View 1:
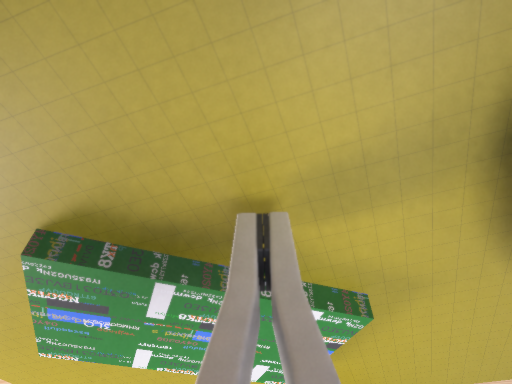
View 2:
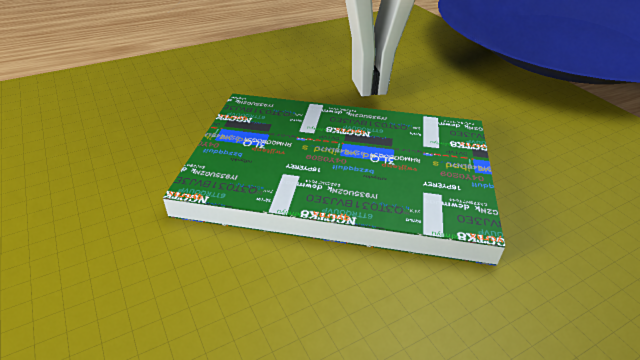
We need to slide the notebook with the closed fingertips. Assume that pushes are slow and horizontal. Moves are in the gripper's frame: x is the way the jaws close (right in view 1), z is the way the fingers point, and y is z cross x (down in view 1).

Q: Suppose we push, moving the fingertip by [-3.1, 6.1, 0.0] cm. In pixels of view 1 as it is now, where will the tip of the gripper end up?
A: [202, 320]

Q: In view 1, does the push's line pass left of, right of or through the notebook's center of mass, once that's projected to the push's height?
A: Through it

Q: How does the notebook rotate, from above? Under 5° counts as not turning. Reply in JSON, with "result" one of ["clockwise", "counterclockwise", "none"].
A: {"result": "none"}

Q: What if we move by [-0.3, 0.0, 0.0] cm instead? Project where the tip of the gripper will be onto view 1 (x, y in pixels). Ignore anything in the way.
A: [255, 235]

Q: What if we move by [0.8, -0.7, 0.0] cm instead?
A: [287, 220]
